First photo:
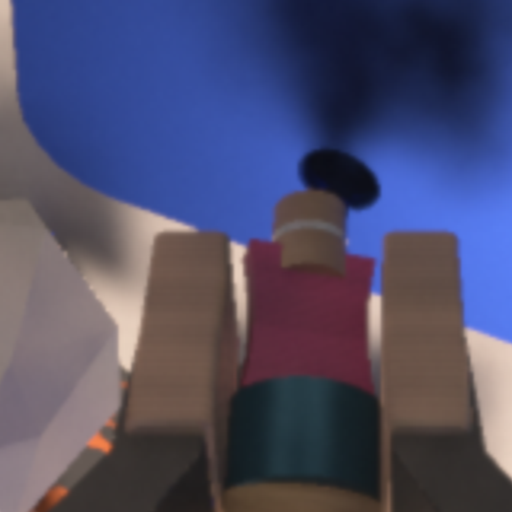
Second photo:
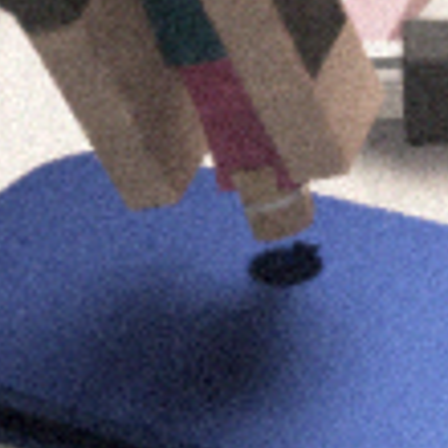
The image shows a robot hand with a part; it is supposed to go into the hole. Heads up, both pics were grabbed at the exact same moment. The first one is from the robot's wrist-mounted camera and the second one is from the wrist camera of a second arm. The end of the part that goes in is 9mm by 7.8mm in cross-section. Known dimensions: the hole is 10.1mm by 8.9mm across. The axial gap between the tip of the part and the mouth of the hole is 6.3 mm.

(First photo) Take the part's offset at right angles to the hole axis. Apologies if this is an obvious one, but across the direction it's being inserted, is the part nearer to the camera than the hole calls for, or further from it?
nearer
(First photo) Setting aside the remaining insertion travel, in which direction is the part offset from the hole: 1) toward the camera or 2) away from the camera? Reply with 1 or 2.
1
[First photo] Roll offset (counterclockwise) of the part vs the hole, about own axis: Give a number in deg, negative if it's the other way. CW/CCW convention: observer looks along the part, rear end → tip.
-8.0
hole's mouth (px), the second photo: (284, 265)
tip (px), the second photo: (284, 229)
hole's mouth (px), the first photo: (338, 180)
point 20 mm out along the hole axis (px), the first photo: (274, 319)
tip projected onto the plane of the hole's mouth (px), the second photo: (287, 273)
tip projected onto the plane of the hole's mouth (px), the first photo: (329, 168)
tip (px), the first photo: (310, 210)
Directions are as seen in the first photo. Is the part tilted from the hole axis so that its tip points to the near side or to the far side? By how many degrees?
0.8° to the near side
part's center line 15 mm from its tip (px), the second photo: (245, 114)
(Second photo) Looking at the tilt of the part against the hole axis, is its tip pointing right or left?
right
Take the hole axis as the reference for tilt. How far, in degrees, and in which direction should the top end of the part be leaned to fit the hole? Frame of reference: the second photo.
14.1° to the right
